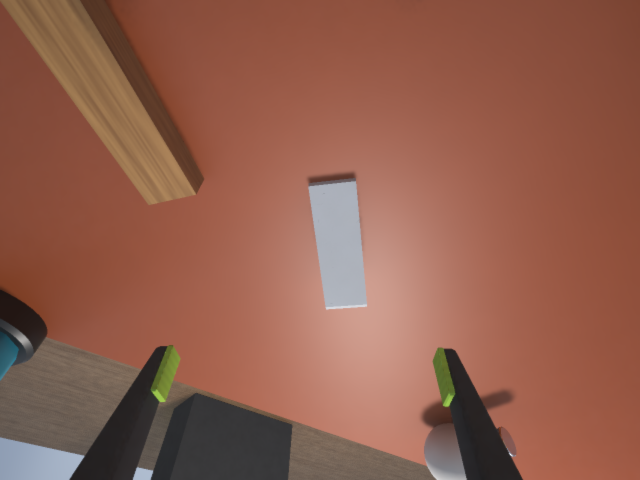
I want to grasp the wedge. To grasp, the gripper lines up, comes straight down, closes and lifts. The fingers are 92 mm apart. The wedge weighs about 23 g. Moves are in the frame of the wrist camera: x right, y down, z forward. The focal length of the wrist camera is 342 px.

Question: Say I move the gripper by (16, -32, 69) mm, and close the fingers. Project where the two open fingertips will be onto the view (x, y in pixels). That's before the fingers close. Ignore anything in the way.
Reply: (257, 254) and (421, 254)

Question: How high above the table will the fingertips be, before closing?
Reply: 11 mm

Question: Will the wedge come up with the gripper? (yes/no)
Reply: yes
